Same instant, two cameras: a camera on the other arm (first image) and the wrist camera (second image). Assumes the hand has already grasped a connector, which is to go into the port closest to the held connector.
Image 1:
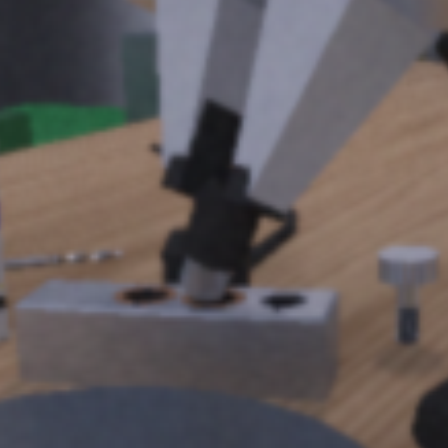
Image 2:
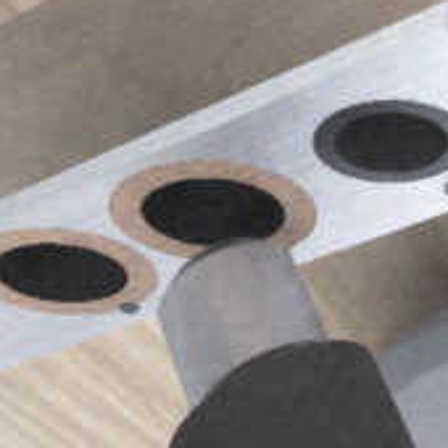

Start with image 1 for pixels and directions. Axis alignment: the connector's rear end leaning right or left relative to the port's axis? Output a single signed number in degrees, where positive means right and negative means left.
18

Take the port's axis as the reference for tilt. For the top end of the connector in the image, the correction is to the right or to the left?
left

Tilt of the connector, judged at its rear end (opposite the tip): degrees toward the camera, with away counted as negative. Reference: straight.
19°

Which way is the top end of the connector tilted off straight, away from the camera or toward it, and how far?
Toward the camera, 19 degrees

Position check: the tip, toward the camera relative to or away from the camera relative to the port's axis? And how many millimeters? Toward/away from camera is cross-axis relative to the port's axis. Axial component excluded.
Toward, 3 mm

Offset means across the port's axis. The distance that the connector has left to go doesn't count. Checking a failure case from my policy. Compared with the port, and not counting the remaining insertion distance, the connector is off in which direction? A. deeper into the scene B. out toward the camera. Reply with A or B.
B

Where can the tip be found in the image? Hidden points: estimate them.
[200, 291]

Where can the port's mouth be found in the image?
[213, 298]

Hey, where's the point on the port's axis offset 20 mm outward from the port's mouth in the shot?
[211, 230]

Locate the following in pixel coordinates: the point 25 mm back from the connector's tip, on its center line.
[224, 219]

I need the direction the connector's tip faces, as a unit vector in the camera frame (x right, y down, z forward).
[-0.21, 0.84, 0.50]

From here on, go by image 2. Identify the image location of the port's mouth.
[213, 213]

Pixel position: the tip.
[219, 269]

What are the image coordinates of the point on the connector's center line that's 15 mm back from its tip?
[278, 420]

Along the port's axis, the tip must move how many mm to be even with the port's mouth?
3 mm

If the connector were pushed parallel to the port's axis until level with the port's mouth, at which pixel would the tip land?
[222, 238]

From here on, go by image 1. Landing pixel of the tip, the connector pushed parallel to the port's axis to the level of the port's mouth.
[200, 302]

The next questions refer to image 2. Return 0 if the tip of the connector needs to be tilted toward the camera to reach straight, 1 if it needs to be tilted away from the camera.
0

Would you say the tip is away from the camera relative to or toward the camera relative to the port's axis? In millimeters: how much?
Away, 5 mm

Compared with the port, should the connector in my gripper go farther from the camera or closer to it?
It should go closer to the camera.
